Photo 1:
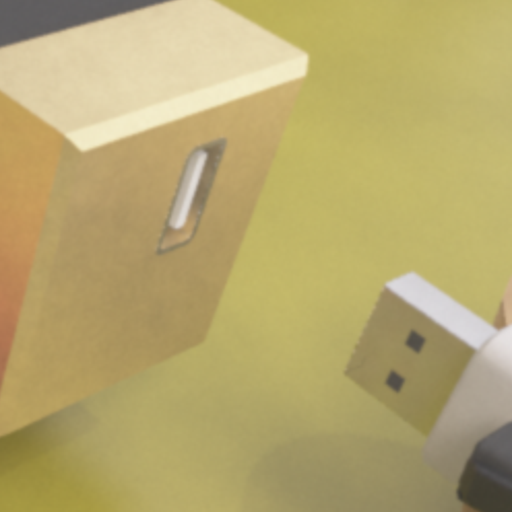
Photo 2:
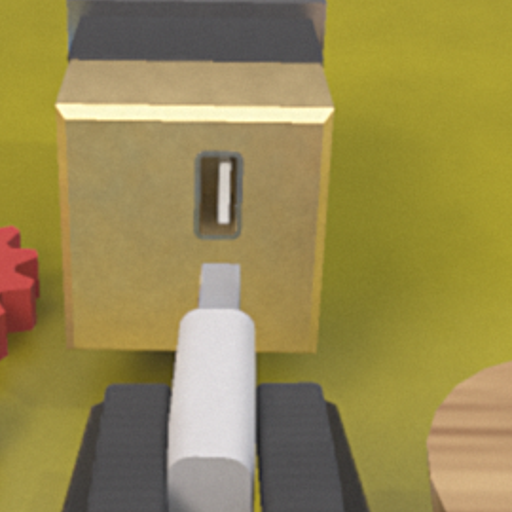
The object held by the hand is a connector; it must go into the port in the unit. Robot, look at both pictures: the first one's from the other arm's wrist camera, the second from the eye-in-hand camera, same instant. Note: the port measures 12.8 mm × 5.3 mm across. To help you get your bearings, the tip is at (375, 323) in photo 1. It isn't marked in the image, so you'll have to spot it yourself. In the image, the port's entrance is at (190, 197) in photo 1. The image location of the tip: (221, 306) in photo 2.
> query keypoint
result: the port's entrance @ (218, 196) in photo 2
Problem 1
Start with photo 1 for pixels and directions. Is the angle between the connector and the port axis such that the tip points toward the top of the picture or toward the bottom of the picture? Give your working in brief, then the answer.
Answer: Tip at (375, 323)
10 mm back along its center line: (453, 379)
If it were straight, that would be at (456, 377)
The difference has a component of 2.9 px toward the bottom of the picture
At about 10.6 px/mm, that's 2.9 / 10.6 = 0.3 mm
Its tail end leans asin(0.3 / 10) = 2° that way, so its tip points toward the top of the picture
Final answer: Up
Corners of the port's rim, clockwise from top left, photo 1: (191, 153), (223, 142), (189, 238), (159, 250)
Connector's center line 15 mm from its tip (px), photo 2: (216, 391)
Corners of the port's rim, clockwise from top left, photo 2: (200, 155), (238, 156), (235, 235), (199, 234)
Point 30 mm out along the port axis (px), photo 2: (221, 326)
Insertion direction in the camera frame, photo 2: [0.01, -0.38, 0.92]
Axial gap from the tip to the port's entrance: 26.2 mm
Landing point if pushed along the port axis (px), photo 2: (218, 196)
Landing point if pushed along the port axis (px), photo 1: (190, 197)
